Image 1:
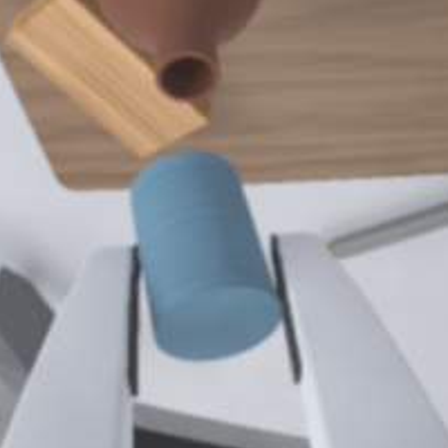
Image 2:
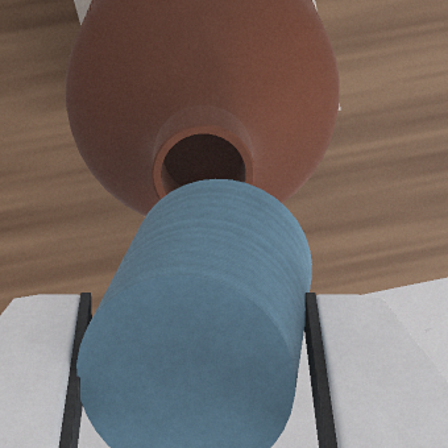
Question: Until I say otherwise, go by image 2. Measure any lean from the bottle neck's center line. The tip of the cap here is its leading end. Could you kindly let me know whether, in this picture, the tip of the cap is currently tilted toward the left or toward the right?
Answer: The tip is tilted toward the right.
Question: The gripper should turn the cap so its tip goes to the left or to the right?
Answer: So the tip goes to the left.
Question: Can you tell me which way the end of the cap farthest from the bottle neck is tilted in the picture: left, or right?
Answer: Left
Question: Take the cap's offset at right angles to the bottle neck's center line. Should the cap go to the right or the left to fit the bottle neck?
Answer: It should go to the left.
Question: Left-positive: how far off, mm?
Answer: -2 mm
